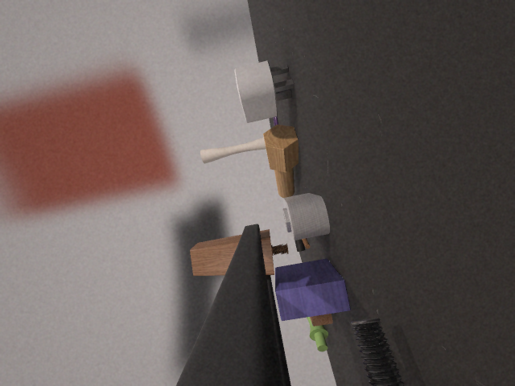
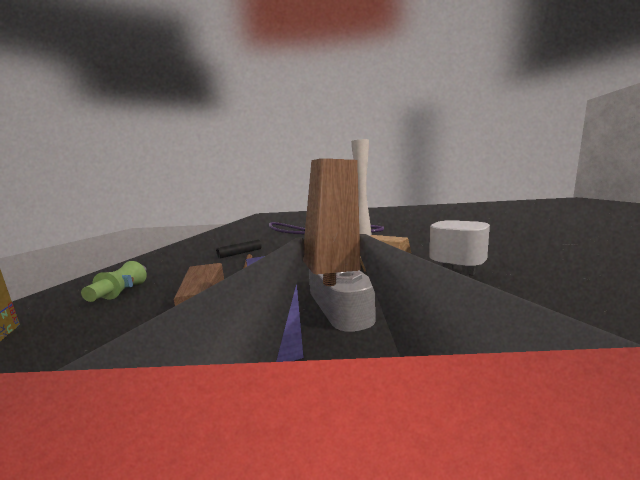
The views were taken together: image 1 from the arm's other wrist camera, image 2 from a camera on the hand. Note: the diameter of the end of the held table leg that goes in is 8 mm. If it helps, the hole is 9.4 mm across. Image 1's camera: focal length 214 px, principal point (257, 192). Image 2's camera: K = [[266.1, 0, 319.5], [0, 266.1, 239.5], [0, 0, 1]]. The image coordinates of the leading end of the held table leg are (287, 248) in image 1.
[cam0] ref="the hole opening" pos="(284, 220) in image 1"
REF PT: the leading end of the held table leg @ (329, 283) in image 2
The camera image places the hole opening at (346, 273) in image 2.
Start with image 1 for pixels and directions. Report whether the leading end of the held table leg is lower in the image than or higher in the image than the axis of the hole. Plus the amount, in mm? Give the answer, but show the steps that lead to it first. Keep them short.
Tip at (287, 248), hole at (284, 220)
Gap along the axis ≈ 2.6 mm
Pushed straight in, it lands at (291, 248)
Its miss has a component of 28.3 px toward the bottom of the picture
Scale that way ≈ 1.32 px/mm
Offset = 28.3 / 1.32 = 21.4 mm
Final answer: Lower, 21.4 mm
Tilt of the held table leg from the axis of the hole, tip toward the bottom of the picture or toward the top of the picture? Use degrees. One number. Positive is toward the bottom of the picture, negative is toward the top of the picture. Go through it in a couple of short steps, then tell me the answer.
Tip at (287, 248)
50 mm back along its center line: (220, 255)
If it were straight, that would be at (222, 260)
The difference has a component of 5.0 px toward the top of the picture
At about 1.38 px/mm, that's 5.0 / 1.38 = 3.6 mm
Its back end leans asin(3.6 / 50) = 4° that way, so its tip points toward the bottom of the picture
Final answer: 4
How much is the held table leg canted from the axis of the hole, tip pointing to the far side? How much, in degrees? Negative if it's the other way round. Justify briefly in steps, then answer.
If it were straight, the held table leg would be seen about 89° from end-on
It's seen about 86° from end-on
Its back end leans 89 - 86 = 3° to the near side, so its tip points to the far side
Final answer: 3
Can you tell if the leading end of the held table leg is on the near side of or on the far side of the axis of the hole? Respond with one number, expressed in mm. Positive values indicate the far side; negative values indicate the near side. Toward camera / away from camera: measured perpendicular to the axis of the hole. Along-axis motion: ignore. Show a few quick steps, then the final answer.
Image 1: tip at (287, 248), hole at (284, 220)
Image 2: tip at (329, 283), hole at (346, 273)
Let g be the gap along the axis, d the offset away from image 1's camera, and s the offset downward in image 1
s ≈ 21.5 mm
In image 1 it looks 2.2 mm out along the axis: 1.0 g + 0.02 d = 2.2
In image 2 it looks -9.9 mm across the axis (right is positive): -0.58 d - 0.81 s = -9.9
Solving: g = 2.5 mm, d = -13.0 mm
Final answer: -13.0
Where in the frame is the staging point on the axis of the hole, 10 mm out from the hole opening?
(272, 222)
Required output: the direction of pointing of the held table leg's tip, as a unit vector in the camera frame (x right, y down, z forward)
[0.99, -0.12, -0.04]
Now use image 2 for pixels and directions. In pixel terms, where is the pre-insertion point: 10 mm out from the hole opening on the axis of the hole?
(345, 259)
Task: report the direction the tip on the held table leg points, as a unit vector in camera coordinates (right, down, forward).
[-0.02, 0.97, 0.23]
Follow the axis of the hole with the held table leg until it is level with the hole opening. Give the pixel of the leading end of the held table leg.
(329, 288)
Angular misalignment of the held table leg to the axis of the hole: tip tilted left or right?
Left
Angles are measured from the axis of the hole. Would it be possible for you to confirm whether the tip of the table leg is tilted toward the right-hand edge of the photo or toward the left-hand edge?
It is tilted toward the left-hand edge.
